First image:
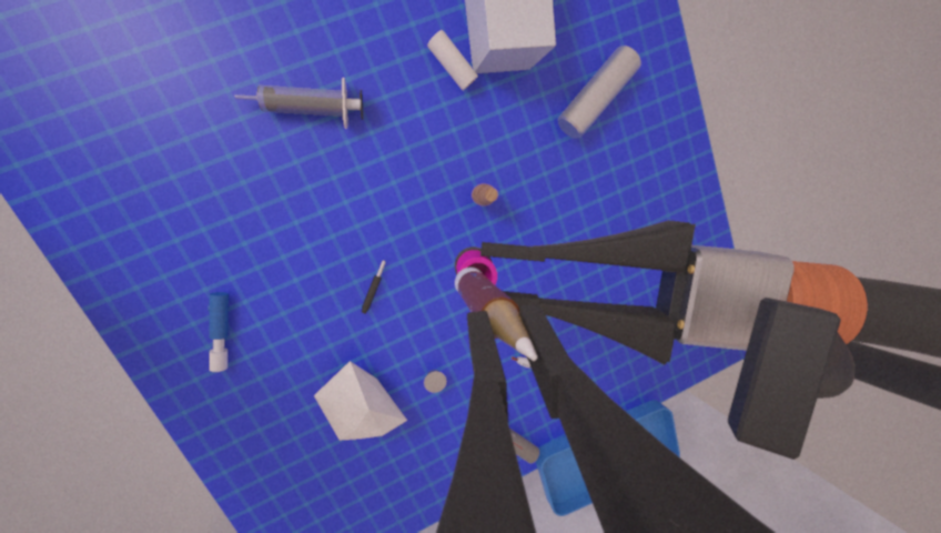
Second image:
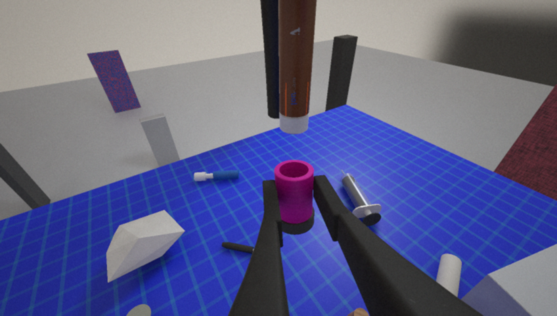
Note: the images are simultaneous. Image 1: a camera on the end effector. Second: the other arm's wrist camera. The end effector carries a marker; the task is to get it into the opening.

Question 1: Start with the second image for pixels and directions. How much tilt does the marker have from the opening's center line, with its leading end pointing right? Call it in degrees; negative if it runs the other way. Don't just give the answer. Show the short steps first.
Leading end at (293, 128)
50 mm back along its center line: (296, 30)
If it were straight, that would be at (292, 29)
The difference has a component of 4.2 px right
At about 2.16 px/mm, that's 4.2 / 2.16 = 1.9 mm
Its rear end leans asin(1.9 / 50) = 2° that way, so its leading end points left
=> -2

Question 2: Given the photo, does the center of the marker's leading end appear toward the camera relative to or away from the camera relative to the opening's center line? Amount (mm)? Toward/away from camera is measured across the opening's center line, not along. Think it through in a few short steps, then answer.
The second image: leading end at (293, 128), opening at (293, 169)
The first image: leading end at (469, 282), opening at (478, 276)
Let g be the gap along the axis, d the offset away from the second image's camera, and s the offset to the right in the second image
s ≈ 0.2 mm
In the second image it looks 23.7 mm out along the axis: 0.85 g + 0.53 d = 23.7
In the first image it looks -5.5 mm across the axis (right is positive): -0.8 d + 0.6 s = -5.5
Solving: g = 23.5 mm, d = 7.0 mm
=> away, 7.0 mm

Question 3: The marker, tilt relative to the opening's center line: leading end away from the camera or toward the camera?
away

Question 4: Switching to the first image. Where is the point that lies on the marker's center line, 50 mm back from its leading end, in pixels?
(489, 305)

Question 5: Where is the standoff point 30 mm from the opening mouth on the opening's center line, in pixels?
(482, 288)

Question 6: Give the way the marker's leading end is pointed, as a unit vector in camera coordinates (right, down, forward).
[-0.17, -0.16, 0.97]

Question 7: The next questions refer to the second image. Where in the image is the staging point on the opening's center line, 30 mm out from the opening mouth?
(293, 122)

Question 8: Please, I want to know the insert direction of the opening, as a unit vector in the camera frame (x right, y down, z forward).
[0.04, 0.87, 0.49]

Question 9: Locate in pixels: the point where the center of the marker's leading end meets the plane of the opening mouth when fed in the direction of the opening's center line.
(294, 163)

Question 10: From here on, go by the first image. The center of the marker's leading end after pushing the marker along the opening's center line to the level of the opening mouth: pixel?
(466, 273)
